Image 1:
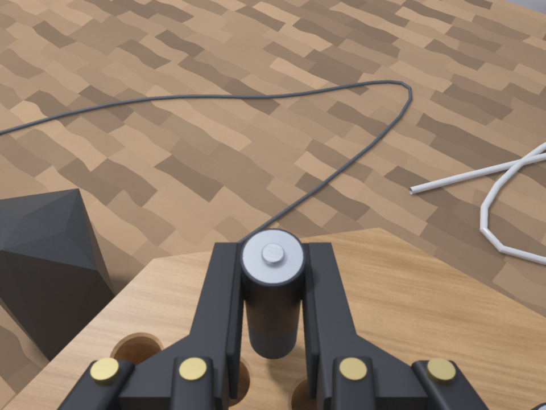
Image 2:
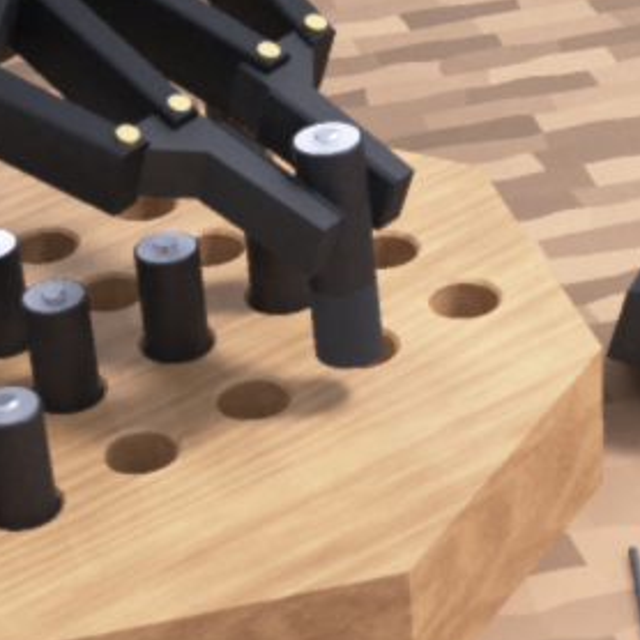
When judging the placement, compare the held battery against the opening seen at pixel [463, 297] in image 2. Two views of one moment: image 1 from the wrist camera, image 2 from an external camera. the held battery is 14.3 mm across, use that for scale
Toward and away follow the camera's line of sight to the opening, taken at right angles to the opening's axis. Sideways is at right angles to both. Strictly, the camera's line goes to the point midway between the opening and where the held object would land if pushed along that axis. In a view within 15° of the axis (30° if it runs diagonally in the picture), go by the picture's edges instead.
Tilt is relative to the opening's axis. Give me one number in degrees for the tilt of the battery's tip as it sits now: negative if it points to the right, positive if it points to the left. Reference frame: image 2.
-1.6°
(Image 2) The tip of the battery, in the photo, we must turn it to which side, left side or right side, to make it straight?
left
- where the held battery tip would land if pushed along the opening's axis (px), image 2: (352, 392)
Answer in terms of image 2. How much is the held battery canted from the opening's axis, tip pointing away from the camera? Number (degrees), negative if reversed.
-1.4
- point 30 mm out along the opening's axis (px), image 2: (458, 179)
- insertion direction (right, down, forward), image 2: [0.13, 0.84, 0.53]
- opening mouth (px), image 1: (136, 358)
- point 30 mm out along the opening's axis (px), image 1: (111, 320)
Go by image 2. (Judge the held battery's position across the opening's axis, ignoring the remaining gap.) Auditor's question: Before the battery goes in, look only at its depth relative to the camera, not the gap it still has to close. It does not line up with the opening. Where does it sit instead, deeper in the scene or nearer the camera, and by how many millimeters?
Nearer the camera, 34.8 mm
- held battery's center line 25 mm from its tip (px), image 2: (338, 247)
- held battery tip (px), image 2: (349, 351)
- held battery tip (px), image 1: (273, 335)
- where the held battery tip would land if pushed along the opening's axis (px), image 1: (273, 348)
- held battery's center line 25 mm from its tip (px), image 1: (273, 302)
